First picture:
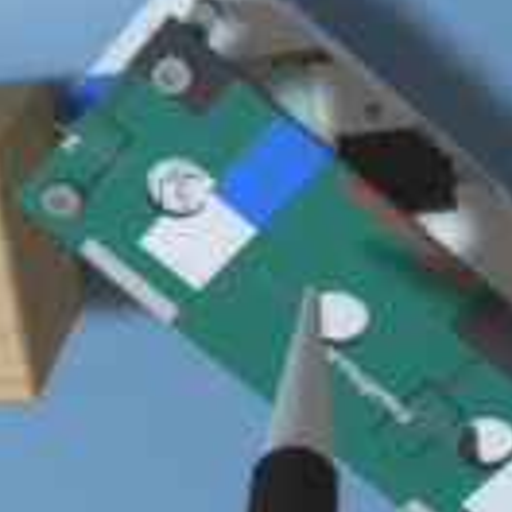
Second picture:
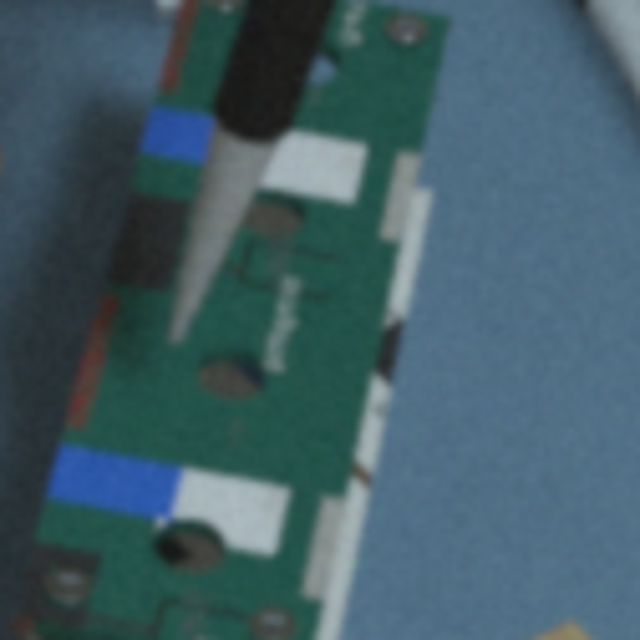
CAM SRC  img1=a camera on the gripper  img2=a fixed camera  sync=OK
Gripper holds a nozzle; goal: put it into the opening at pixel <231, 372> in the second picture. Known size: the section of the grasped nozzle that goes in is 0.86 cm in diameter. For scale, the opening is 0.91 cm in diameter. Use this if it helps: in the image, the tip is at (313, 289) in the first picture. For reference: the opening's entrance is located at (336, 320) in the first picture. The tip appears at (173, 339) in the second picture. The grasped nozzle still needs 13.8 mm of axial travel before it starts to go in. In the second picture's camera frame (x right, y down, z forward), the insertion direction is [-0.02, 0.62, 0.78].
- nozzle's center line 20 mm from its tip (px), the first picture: (304, 388)
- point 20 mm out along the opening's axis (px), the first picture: (330, 391)
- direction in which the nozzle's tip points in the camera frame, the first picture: [0.12, -0.55, 0.82]
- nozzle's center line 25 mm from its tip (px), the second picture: (228, 182)
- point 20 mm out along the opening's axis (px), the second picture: (250, 259)
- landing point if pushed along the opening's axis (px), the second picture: (162, 416)
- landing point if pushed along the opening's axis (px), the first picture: (319, 246)
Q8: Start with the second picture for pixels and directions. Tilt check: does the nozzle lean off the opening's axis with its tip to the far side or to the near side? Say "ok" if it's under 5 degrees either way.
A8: near side
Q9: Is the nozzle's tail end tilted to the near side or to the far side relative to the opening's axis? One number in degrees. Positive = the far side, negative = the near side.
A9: 7
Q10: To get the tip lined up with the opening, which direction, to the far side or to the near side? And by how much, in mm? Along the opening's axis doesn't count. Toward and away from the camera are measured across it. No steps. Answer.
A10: far side, 9.3 mm
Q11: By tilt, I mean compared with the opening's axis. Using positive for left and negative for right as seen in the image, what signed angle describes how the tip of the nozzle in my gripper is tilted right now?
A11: 8°
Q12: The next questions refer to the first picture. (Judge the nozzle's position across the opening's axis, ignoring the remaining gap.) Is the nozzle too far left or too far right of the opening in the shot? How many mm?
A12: Left, 3.6 mm
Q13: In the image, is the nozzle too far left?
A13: Yes
